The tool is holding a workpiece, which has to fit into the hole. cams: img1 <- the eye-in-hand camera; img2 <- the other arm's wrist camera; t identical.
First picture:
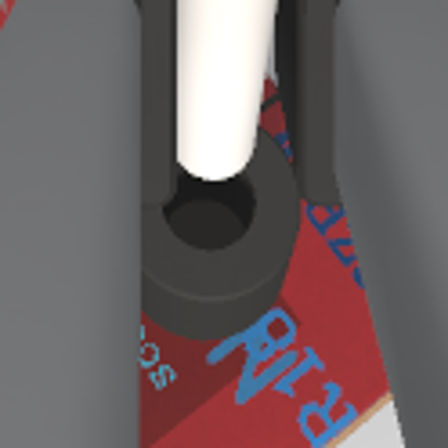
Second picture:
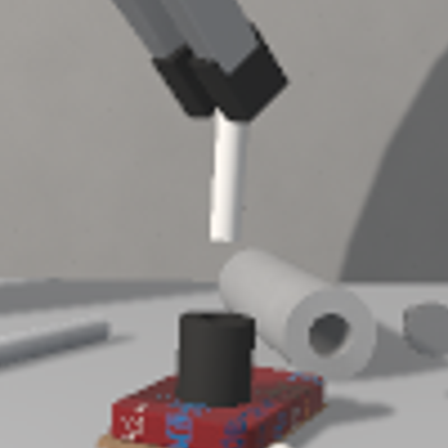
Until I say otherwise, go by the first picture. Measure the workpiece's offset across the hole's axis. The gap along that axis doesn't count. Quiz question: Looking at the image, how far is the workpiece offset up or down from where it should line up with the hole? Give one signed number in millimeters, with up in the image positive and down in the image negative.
+0.7 mm
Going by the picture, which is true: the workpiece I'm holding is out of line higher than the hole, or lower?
higher
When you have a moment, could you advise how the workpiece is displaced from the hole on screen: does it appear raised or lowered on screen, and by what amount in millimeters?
Raised, 0.7 mm
